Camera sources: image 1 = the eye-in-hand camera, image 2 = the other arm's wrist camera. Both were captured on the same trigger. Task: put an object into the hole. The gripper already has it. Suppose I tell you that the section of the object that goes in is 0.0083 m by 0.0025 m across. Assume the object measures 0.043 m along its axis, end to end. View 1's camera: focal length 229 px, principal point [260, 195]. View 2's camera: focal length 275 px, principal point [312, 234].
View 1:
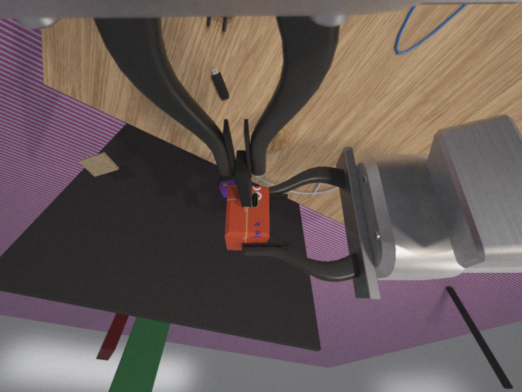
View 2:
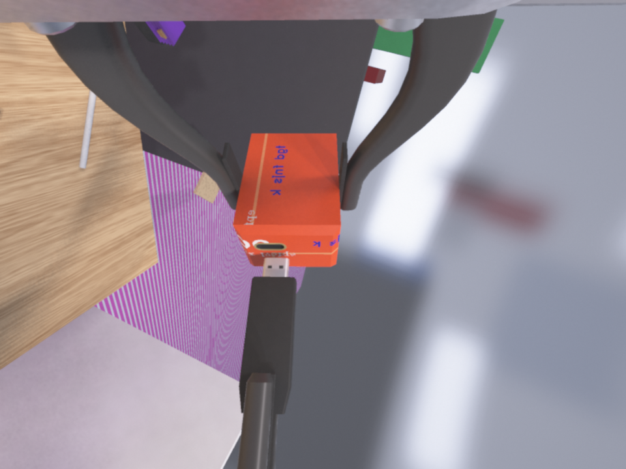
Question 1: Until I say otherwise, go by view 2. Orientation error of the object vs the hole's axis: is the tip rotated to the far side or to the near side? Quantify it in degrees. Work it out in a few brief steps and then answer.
If it were straight, the object would be seen about 63° from end-on
It's seen about 69° from end-on
Its rear end leans 69 - 63 = 6° to the far side, so its tip points to the near side
Answer: 6° to the near side
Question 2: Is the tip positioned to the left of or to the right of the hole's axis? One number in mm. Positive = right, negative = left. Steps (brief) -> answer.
Tip at [276, 258], hole at [270, 246]
Gap along the axis ≈ 2.1 mm
Pushed straight in, it lands at [277, 253]
Its miss has a component of 7.7 px right
Scale that way ≈ 3.08 px/mm
Offset = 7.7 / 3.08 = 2.5 mm
Answer: 2.5
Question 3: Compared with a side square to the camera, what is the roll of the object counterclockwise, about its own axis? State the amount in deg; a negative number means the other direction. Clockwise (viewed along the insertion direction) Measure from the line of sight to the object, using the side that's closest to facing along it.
9
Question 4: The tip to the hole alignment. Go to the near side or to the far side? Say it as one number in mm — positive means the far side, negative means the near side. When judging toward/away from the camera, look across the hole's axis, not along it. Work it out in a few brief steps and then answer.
View 2: tip at [276, 258], hole at [270, 246]
View 1: tip at [247, 200], hole at [254, 199]
Let g be the gap along the axis, d the offset away from view 2's camera, and s the offset to the right in view 2
s ≈ 2.5 mm
In view 2 it looks 3.7 mm out along the axis: 0.87 g + 0.49 d - 0.01 s = 3.7
In view 1 it looks -4.0 mm across the axis (right is positive): -1.0 d - 0.02 s = -4.0
Solving: g = 2.1 mm, d = 4.0 mm
Answer: -4.0
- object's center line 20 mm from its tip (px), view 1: [245, 185]
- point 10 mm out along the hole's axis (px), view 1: [256, 193]
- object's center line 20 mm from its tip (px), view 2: [271, 321]
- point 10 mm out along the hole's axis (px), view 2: [267, 275]
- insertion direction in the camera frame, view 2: [0.01, -0.84, 0.54]
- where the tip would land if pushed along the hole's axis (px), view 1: [247, 202]
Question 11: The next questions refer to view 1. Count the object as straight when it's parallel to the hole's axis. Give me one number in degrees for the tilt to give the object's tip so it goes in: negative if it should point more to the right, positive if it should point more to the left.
+6°
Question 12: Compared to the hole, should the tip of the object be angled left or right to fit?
Left.
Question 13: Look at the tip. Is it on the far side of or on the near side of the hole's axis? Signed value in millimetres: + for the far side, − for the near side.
-2.3
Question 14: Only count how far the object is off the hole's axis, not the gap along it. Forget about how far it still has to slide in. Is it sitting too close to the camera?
Yes
